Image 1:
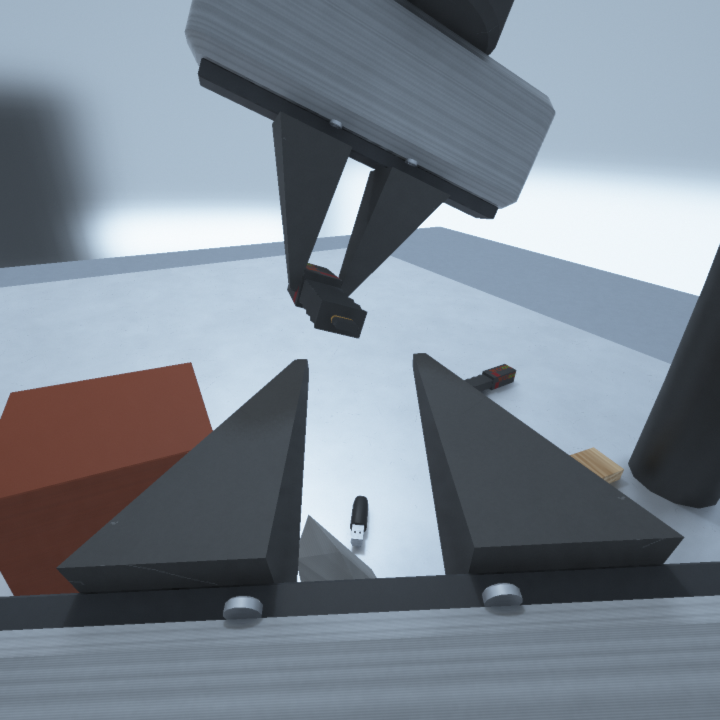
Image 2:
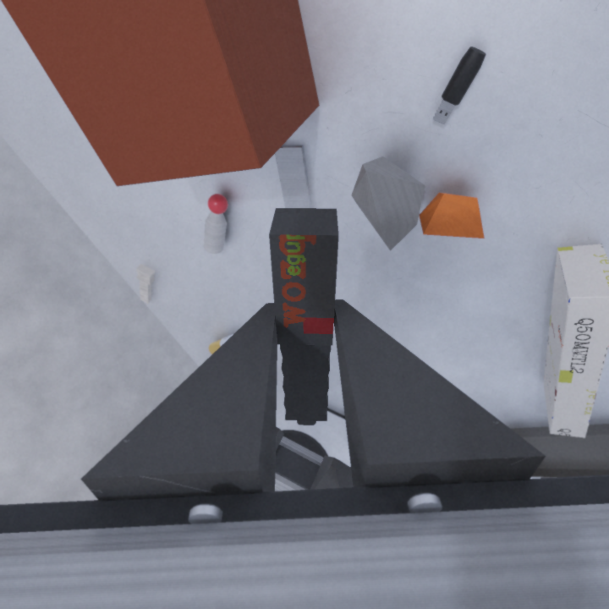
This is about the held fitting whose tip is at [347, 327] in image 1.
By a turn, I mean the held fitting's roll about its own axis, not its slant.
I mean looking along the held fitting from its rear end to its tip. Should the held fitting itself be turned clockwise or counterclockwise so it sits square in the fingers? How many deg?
counterclockwise, 4°
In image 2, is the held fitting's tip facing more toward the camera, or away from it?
away
